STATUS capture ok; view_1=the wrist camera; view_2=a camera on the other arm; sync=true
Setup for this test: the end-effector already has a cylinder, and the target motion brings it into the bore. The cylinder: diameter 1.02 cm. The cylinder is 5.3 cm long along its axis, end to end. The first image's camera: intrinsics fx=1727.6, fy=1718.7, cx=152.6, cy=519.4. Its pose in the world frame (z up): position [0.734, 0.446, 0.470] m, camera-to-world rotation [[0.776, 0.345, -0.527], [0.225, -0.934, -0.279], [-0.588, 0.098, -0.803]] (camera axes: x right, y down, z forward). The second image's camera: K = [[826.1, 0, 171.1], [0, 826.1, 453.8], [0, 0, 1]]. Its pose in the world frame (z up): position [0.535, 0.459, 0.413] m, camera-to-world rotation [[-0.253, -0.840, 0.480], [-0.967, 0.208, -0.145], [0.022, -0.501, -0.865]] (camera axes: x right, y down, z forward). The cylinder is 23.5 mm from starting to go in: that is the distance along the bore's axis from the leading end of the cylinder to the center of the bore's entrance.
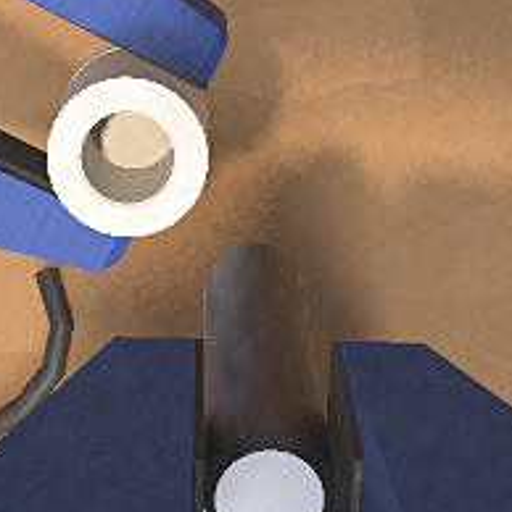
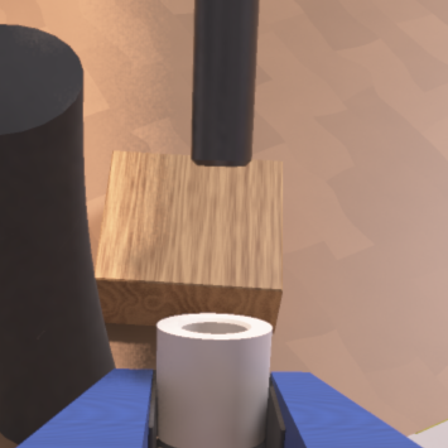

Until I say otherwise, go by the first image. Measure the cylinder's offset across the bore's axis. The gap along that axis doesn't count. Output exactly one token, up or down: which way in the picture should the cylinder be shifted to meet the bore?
up
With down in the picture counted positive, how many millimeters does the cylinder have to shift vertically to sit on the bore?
-7.7 mm
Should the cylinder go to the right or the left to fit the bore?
It should go to the left.
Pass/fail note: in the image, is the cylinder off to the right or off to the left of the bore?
Off to the right
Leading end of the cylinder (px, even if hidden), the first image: [253, 288]
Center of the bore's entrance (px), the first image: [127, 158]
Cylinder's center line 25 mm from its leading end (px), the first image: [259, 372]
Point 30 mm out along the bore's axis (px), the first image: [114, 231]
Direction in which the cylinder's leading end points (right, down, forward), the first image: [0.03, -0.43, 0.90]
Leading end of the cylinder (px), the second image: [221, 165]
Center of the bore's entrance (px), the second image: [214, 325]
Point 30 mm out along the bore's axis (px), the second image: [221, 123]
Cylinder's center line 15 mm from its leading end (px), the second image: [224, 66]
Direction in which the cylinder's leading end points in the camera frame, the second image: [-0.02, 0.93, 0.37]
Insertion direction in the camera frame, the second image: [-0.02, 0.93, 0.37]
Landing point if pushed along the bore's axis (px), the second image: [216, 305]
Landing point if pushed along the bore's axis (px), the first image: [248, 225]
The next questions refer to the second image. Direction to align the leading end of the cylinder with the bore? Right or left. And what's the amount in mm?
Left, 0.1 mm
